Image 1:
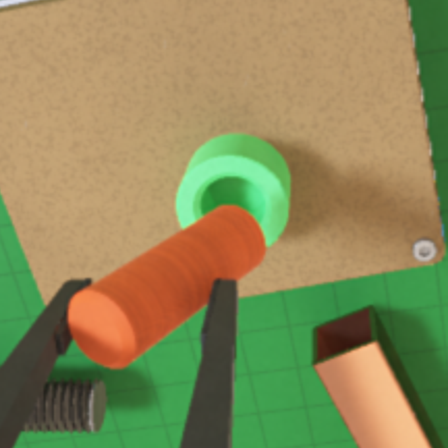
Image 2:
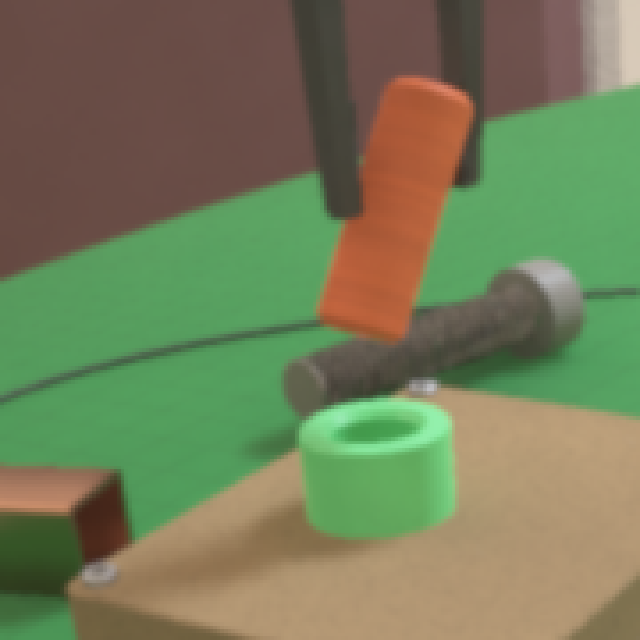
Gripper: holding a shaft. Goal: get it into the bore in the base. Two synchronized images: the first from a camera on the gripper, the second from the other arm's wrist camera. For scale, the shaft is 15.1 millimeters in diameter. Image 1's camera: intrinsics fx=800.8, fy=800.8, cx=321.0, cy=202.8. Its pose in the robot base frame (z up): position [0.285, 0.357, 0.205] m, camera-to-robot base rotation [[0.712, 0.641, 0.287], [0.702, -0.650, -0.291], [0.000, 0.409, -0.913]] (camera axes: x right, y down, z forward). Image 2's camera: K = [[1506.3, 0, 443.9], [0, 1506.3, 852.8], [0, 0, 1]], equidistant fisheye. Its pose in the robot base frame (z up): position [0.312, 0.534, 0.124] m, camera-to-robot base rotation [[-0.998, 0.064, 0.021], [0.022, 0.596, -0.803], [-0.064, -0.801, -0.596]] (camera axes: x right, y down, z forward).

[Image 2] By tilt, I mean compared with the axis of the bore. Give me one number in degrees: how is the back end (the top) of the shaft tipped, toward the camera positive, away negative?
-20°
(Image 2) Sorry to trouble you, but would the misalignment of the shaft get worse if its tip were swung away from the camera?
No
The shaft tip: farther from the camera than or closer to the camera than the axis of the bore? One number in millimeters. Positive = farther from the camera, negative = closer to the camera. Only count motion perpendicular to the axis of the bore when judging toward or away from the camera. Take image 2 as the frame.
-4
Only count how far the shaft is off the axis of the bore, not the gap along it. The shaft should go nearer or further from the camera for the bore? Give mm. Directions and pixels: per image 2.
Further, 4 mm.
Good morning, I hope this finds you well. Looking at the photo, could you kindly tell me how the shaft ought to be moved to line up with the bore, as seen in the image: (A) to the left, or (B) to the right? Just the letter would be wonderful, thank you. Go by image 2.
B
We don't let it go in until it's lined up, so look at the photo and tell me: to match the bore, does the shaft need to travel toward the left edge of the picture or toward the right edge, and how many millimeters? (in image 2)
Toward the right edge, 1 mm
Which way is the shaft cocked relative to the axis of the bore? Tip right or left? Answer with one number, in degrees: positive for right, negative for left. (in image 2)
-21
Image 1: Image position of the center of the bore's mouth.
(232, 208)
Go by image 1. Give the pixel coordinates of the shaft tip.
(240, 235)
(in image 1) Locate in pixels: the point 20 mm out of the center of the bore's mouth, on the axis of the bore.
(222, 248)
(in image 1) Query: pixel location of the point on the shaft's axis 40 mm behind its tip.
(110, 323)
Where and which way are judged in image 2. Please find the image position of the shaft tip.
(357, 334)
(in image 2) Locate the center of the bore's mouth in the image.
(373, 425)
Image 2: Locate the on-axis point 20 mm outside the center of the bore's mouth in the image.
(363, 315)
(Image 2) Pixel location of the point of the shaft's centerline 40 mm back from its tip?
(426, 110)
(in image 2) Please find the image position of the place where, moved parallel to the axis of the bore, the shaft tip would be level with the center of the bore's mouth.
(366, 433)
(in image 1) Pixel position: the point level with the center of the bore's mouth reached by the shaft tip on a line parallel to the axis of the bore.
(247, 201)
